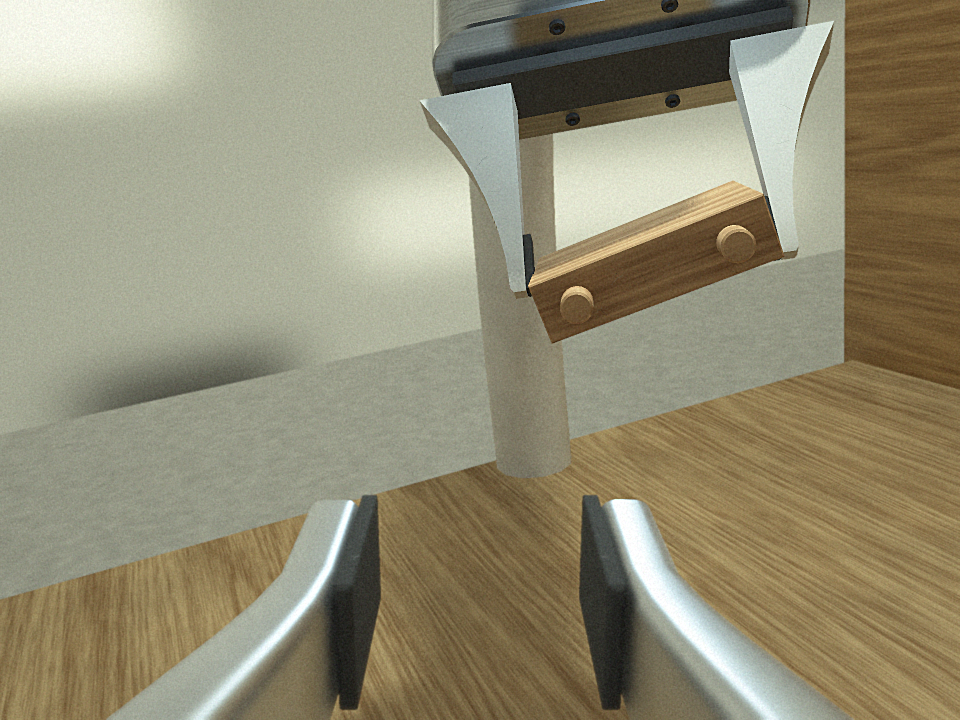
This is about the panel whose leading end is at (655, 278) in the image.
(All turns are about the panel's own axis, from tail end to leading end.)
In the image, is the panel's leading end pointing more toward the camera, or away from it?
toward

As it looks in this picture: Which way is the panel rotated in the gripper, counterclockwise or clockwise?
counterclockwise
